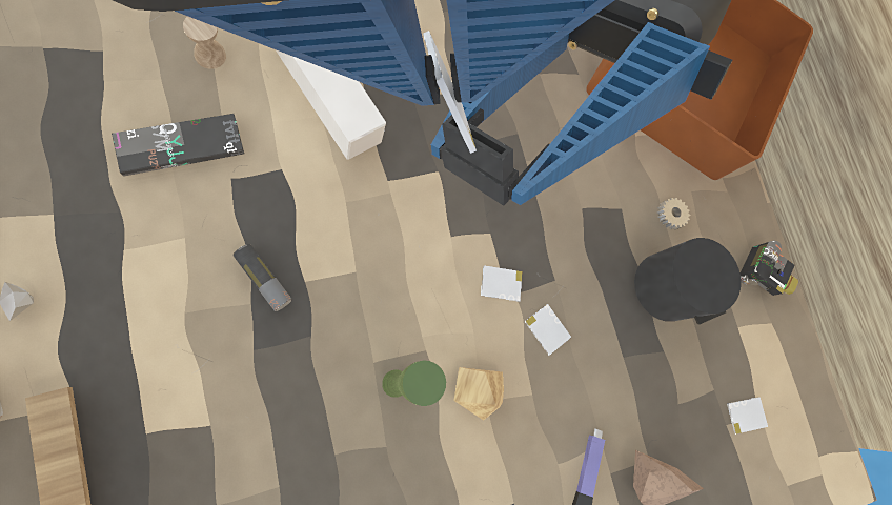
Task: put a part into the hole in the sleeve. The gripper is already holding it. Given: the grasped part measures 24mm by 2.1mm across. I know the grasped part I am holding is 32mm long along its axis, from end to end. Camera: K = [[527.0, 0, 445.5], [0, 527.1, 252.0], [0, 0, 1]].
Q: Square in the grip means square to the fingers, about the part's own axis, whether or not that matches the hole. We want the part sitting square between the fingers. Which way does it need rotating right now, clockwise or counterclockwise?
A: It needs rotating clockwise, by 10°.

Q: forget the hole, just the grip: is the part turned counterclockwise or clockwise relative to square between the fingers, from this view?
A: counterclockwise

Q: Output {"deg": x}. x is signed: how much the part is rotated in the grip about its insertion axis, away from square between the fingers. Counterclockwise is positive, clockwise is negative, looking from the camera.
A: {"deg": 10}

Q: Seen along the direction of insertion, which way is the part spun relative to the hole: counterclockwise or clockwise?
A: It's spun clockwise.

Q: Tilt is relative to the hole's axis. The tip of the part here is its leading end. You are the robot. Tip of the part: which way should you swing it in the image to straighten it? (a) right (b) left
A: b

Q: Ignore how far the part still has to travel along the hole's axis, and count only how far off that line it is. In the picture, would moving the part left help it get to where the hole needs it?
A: No

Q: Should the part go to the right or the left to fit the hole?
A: It should go to the right.

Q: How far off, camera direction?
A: 3.7 mm too close to the camera.

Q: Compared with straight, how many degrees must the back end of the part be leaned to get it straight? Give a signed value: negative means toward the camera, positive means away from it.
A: -6°
